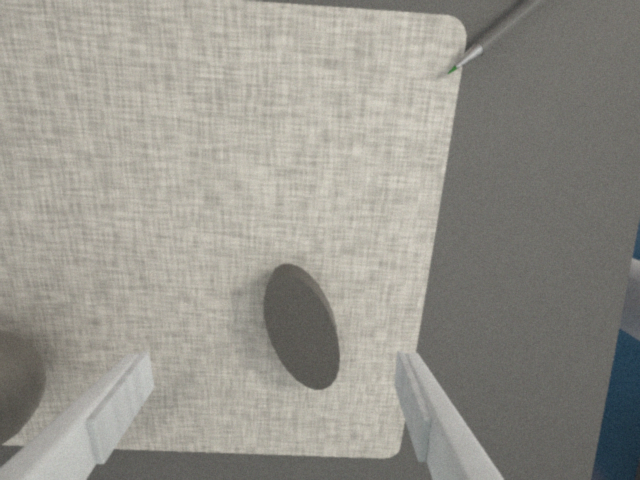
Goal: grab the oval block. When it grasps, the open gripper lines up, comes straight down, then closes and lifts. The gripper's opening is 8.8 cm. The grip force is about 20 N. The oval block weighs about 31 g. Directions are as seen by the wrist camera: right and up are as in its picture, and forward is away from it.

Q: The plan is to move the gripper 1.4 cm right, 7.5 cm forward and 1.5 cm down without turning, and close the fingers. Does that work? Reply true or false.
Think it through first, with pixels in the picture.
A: Open fingertips: [240, 345] and [391, 345]
Their height above the table: 0.9 cm
Way in: clear.
The fingers overlap it by 0.7 cm from their tips.
Width at the pads: 3.8 cm
Once gripped, the pads press on it about 10° from head-on.
Weight: about 31 g
Center of mass: [303, 327], 1.2 cm horizontally from the middle of where it's gripped
The pads can hold that.
Answer: true
